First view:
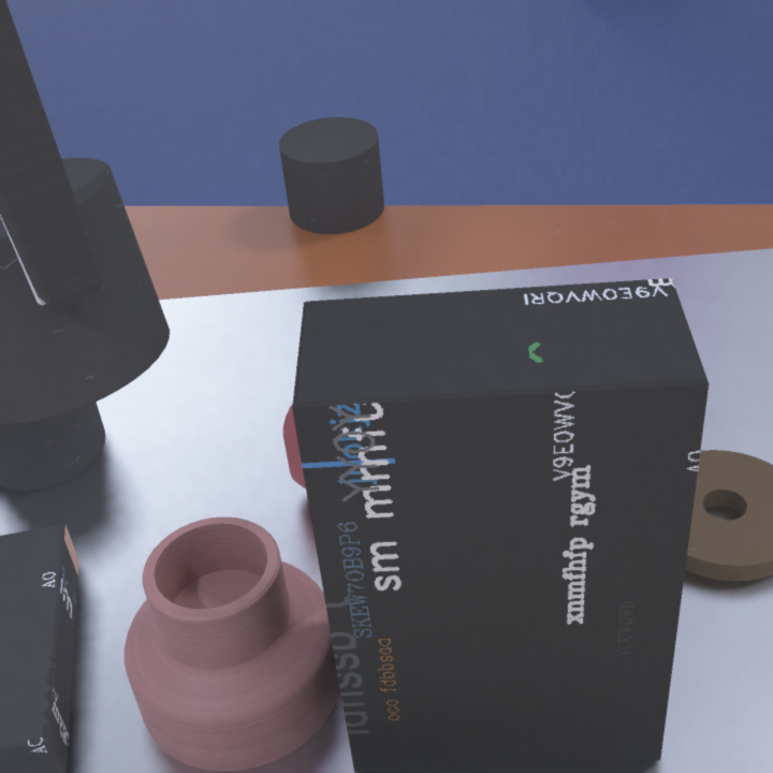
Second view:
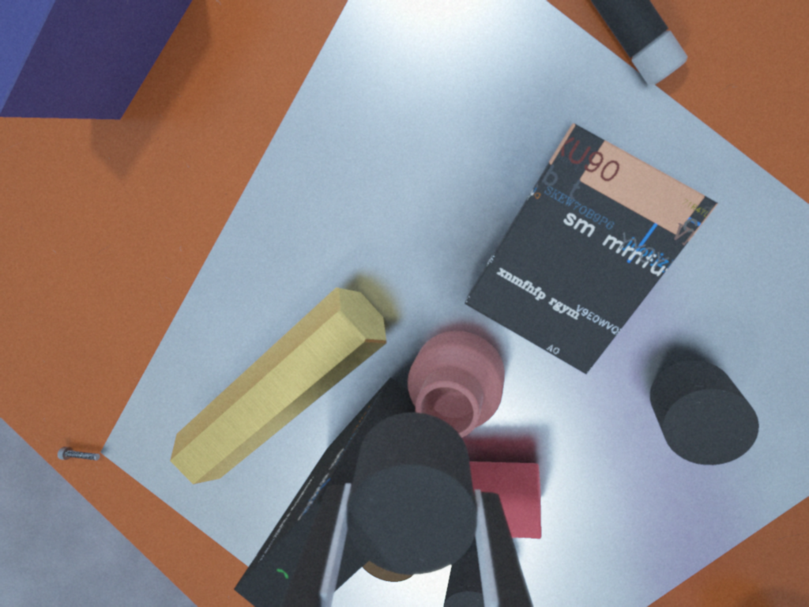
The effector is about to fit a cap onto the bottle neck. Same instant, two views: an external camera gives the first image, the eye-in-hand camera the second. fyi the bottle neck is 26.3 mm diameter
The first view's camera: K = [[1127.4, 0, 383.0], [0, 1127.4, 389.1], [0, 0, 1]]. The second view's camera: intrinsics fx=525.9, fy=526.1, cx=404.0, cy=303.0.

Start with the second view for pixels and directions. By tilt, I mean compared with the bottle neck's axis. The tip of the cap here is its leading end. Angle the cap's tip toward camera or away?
toward
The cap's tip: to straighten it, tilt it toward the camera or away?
Toward, by 5.0°.
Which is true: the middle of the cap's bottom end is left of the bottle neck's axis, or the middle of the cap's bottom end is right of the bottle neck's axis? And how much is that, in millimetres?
left, 5.1 mm
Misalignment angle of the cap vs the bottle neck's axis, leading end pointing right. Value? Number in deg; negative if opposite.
-10.5
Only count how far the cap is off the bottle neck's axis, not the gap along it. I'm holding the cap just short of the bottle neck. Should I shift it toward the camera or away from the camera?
I should shift it away from the camera.
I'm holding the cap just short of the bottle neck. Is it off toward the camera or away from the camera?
It's off toward the camera.
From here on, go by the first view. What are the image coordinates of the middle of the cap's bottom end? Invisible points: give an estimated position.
[66, 364]
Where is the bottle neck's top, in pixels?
[210, 564]
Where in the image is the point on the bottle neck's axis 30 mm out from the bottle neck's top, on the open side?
[180, 446]
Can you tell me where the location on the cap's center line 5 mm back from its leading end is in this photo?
[54, 335]
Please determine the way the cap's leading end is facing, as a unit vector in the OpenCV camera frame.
[0.22, 0.84, 0.50]
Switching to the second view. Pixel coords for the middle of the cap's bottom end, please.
[413, 461]
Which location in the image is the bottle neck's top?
[446, 411]
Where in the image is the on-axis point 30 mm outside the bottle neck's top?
[433, 453]
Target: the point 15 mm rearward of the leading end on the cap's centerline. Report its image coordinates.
[412, 492]
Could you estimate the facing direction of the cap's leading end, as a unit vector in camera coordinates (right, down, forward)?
[0.04, -0.28, 0.96]
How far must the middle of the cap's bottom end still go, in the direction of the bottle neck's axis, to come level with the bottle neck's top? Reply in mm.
56.5 mm
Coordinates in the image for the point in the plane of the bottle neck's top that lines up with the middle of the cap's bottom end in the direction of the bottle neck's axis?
[444, 378]
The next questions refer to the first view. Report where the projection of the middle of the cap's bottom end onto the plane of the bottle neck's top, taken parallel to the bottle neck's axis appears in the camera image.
[145, 608]
